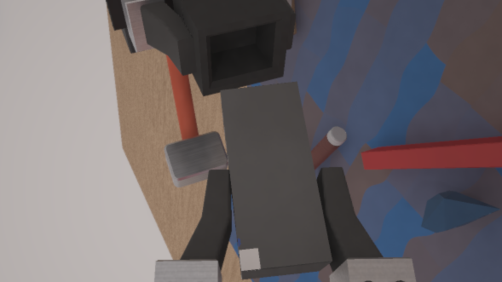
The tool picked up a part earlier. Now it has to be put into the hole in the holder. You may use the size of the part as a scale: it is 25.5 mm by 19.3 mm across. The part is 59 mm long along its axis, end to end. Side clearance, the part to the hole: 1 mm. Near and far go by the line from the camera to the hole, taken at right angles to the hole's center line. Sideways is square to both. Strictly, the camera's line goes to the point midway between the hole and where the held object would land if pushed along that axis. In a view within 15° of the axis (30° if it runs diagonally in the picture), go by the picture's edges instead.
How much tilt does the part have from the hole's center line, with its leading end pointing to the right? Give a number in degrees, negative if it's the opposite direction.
+19
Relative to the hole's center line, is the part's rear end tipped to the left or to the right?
Left
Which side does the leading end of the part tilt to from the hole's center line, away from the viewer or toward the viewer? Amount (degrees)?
10° toward
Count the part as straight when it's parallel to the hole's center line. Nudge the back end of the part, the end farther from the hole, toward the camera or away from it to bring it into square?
Toward the camera
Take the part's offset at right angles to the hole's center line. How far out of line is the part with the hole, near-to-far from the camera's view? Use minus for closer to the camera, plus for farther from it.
-6.0 mm
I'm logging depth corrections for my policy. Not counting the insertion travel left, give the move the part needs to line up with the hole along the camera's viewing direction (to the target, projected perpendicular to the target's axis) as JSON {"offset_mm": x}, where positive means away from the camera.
{"offset_mm": 6.0}
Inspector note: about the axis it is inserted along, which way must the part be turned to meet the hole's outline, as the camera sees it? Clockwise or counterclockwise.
clockwise
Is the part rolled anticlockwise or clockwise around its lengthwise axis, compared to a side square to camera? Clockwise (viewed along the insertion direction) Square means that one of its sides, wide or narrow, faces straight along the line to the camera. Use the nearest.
Clockwise
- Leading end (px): [257, 101]
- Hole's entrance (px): [244, 55]
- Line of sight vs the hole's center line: 41°
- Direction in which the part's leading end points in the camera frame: [-0.10, -0.93, 0.34]
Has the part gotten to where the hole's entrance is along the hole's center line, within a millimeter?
No
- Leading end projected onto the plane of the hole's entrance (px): [228, 52]
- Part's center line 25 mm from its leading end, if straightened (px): [287, 151]
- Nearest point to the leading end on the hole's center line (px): [275, 103]
